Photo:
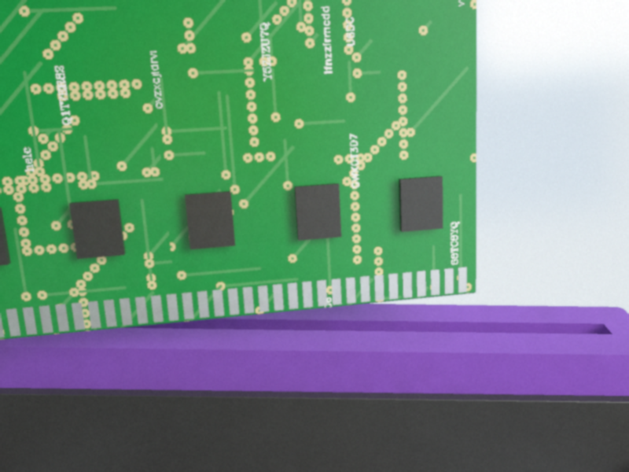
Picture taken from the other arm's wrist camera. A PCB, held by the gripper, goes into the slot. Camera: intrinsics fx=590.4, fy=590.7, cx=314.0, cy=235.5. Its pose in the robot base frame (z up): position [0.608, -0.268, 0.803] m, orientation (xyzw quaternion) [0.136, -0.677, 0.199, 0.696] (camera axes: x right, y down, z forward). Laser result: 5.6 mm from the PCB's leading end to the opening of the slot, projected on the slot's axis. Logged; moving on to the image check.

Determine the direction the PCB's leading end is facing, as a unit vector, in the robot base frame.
[-0.63, 0.77, -0.01]
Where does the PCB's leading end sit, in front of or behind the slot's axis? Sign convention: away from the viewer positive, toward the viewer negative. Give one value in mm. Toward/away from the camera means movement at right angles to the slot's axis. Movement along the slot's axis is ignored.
-6
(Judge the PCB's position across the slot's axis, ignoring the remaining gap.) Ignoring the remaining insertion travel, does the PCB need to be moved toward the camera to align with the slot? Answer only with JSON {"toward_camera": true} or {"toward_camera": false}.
{"toward_camera": false}
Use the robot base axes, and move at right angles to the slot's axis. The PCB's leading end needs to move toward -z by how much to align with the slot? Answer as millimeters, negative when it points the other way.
-21
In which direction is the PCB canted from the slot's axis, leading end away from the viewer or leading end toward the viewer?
toward
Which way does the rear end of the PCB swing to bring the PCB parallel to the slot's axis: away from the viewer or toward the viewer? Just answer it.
toward
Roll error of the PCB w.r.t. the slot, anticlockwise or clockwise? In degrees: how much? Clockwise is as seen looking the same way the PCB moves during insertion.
8° anticlockwise
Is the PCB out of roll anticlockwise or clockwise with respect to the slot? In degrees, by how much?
8° anticlockwise
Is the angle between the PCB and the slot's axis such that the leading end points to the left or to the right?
right
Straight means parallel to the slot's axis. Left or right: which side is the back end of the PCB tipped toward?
Left
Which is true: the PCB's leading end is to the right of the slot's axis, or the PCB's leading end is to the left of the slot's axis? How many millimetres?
22 mm left
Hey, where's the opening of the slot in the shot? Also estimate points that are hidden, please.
(313, 325)
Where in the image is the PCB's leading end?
(160, 322)
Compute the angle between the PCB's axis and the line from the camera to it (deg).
71
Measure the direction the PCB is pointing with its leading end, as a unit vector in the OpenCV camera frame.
[0.05, 0.98, 0.21]
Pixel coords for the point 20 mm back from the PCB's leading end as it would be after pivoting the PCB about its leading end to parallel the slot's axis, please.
(145, 179)
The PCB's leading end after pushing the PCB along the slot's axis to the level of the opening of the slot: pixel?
(163, 357)
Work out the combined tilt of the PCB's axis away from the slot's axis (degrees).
11
